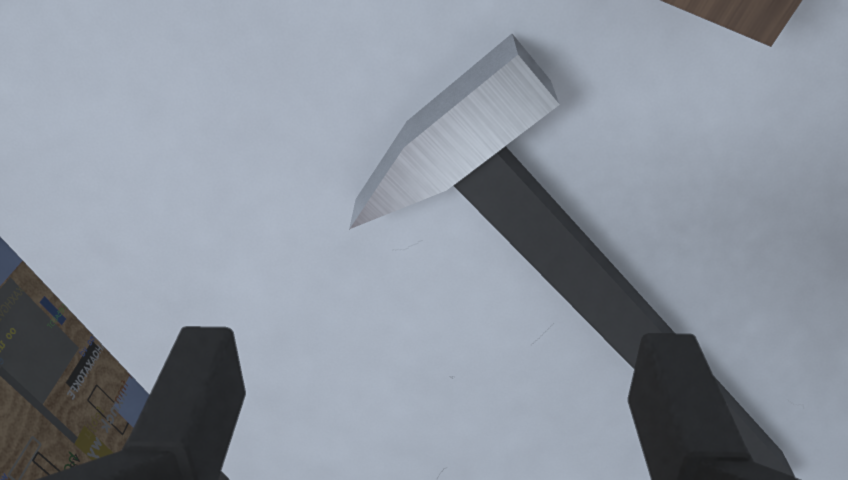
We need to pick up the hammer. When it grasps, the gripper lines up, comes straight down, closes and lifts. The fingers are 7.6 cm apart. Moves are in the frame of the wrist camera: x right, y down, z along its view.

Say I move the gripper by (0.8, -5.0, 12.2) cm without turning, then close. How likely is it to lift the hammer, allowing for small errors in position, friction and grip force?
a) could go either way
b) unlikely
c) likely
a

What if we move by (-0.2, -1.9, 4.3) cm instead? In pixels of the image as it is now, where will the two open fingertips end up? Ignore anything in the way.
(279, 257) and (575, 261)

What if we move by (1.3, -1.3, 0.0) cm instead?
(305, 297) and (699, 302)

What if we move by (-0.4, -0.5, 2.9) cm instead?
(254, 317) and (576, 322)

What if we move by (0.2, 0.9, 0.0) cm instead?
(253, 408) and (646, 415)
